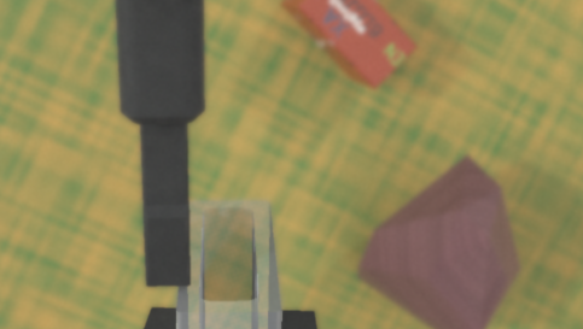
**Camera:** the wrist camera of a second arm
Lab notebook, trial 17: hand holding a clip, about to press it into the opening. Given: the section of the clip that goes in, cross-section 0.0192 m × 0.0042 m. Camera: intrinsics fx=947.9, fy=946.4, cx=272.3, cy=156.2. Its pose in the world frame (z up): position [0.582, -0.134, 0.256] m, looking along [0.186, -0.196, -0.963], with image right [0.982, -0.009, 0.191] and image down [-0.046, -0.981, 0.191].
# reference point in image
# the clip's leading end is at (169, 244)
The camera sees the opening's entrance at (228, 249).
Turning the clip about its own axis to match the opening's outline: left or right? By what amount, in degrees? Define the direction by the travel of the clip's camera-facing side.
2° left
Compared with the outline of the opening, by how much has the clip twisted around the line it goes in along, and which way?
Anticlockwise, 2°.
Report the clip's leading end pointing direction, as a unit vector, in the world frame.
[0.01, -0.98, -0.18]
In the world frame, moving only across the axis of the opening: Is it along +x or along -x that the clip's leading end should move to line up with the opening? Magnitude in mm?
6 mm +x
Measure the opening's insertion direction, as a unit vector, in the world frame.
[0.01, -0.98, -0.18]
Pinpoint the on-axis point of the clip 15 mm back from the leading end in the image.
(165, 102)
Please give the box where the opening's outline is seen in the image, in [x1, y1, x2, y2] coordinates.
[198, 207, 259, 301]
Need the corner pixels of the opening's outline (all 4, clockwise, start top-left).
(203, 207), (253, 207), (259, 300), (198, 301)
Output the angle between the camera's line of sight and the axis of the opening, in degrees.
63
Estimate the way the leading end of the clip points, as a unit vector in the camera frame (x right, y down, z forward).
[-0.02, 0.93, 0.37]
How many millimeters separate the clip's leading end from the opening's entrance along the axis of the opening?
1 mm
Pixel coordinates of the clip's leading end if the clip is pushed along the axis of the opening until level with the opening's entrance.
(169, 250)
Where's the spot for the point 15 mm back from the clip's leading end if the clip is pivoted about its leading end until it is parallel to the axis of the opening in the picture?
(165, 102)
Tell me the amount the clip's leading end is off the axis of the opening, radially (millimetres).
6
